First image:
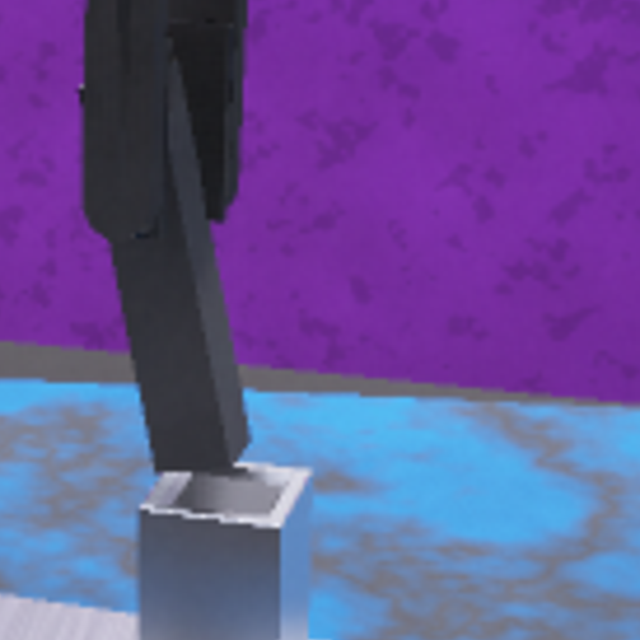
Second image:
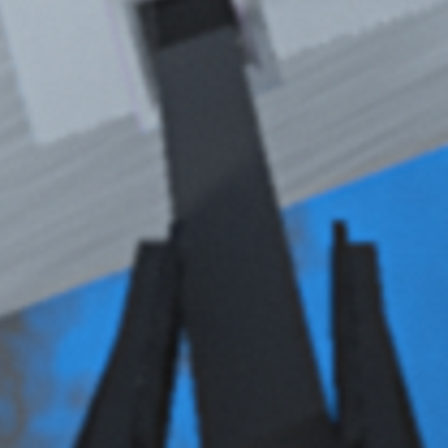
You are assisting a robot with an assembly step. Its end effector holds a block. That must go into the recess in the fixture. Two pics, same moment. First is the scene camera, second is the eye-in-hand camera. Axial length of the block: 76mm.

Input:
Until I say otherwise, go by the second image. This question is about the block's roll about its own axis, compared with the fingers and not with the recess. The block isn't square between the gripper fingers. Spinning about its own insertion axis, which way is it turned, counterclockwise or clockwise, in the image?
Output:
counterclockwise

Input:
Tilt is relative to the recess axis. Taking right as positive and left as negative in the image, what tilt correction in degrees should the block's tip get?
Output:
2°

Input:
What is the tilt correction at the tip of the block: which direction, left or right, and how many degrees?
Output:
Right, 2°

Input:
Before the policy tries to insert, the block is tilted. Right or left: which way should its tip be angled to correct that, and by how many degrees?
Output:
Right, 2 degrees

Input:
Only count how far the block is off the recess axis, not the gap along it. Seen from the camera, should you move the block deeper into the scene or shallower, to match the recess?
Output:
Shallower

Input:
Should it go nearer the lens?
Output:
Yes

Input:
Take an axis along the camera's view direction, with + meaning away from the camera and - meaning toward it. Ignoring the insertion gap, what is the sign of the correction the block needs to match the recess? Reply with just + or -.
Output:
-

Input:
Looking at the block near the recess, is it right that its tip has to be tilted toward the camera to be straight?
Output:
No
